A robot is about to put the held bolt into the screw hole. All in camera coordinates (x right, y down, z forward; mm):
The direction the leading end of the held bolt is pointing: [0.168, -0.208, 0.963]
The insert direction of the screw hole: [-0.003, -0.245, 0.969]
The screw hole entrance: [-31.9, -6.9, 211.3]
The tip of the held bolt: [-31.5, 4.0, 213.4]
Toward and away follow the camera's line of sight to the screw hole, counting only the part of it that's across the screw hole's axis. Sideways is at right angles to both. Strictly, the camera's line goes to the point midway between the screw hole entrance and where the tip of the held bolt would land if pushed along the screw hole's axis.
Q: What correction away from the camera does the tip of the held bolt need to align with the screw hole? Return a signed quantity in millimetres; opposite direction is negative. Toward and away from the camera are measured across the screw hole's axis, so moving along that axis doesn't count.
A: -9
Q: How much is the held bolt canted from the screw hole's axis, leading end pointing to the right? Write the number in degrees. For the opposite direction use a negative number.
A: +9
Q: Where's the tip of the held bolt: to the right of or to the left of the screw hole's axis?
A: Right
